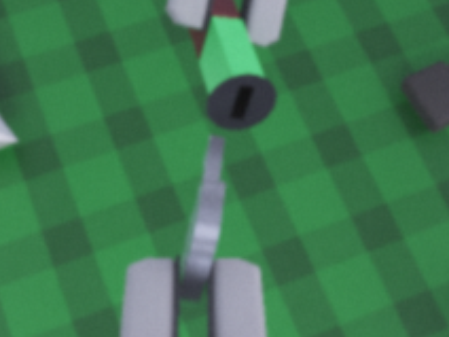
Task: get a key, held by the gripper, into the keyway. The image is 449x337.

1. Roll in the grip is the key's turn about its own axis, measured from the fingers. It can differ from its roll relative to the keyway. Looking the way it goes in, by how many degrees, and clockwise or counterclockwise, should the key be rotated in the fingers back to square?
It should be rotated 11° counterclockwise back to square.

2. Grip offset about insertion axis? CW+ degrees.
+11°

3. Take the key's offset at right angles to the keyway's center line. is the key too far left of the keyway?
yes

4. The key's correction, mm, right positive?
7.2 mm

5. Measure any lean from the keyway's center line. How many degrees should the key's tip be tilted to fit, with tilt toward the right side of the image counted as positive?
-14°

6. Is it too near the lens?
No

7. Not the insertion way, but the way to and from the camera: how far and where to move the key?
4.4 mm closer to the camera

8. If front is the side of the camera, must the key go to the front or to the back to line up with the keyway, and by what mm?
To the front, 4.4 mm.

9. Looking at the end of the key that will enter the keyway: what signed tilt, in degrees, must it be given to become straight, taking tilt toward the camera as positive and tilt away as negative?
11°

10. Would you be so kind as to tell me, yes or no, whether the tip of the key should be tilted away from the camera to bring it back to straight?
No
